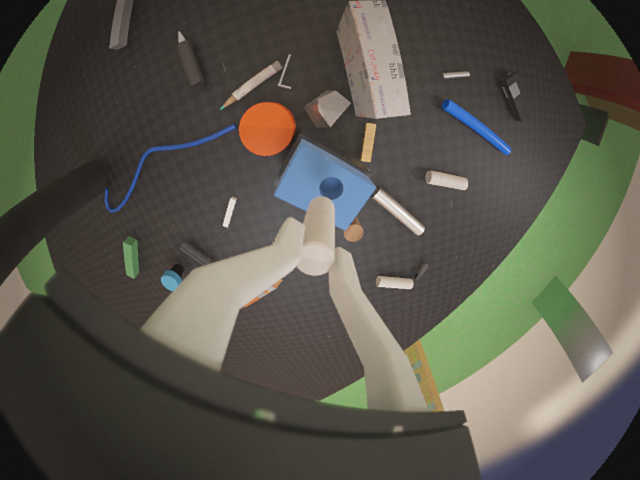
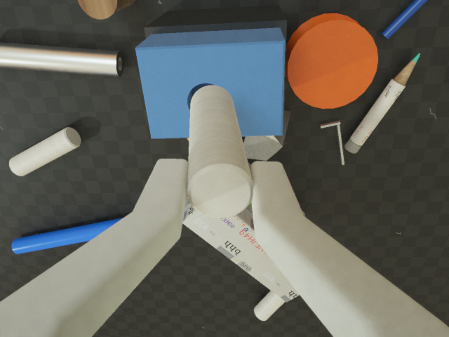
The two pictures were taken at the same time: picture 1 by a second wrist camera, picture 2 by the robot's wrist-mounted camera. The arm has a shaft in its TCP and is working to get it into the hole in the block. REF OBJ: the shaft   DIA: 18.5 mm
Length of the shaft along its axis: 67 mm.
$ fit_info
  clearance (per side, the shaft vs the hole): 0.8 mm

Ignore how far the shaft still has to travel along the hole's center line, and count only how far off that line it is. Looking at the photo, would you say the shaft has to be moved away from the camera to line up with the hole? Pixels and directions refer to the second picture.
Yes

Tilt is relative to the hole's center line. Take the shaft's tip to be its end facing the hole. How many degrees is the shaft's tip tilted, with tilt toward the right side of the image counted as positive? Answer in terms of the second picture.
-7°

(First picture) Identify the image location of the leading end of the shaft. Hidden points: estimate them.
(321, 208)

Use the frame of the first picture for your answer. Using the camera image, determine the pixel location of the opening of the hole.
(331, 188)

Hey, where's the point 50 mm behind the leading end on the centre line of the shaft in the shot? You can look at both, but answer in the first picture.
(316, 242)

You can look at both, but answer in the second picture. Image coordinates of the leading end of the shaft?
(211, 105)

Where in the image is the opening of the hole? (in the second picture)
(206, 102)

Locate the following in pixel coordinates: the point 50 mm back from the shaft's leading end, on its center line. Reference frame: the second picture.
(217, 163)

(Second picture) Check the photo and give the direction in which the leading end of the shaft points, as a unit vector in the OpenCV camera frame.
[-0.07, -0.52, 0.85]

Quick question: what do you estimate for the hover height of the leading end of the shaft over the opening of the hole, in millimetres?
28.1 mm

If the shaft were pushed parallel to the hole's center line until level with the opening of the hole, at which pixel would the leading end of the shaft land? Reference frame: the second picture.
(216, 84)

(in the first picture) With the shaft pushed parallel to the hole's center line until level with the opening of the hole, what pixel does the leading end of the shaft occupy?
(319, 194)
